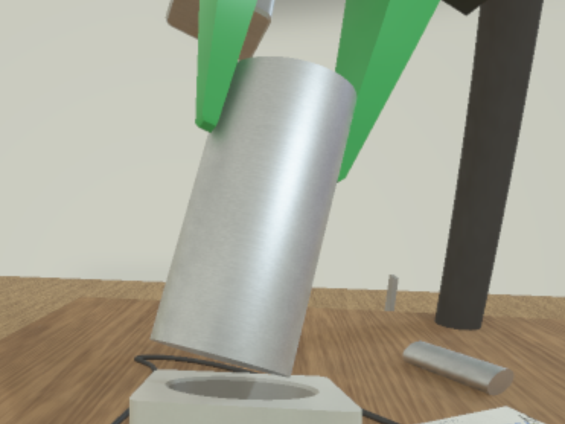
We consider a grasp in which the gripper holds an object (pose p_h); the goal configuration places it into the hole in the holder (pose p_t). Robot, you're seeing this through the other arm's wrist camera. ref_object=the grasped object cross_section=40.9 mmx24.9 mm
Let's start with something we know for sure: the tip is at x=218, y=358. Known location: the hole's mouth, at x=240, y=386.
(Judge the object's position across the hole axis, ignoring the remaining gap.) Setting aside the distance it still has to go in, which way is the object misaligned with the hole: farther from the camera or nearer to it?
Nearer
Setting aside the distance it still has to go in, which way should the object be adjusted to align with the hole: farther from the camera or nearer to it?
Farther
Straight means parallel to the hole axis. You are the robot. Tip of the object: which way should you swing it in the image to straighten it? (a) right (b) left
a
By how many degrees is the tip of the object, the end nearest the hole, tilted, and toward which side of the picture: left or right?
13° to the left
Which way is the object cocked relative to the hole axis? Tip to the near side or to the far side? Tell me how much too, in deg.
13° to the near side
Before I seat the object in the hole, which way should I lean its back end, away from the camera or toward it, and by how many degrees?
Toward the camera, by 13 degrees.
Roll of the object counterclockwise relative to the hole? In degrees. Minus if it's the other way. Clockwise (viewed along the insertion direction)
2
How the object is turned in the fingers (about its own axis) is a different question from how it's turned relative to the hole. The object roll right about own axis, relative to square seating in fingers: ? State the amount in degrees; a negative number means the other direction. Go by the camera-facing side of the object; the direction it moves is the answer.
-20
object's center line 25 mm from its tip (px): x=240, y=274
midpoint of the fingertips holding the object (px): x=271, y=155
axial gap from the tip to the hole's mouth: 8.6 mm
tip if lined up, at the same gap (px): x=241, y=357
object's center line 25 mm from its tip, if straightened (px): x=220, y=269
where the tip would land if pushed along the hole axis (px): x=217, y=388
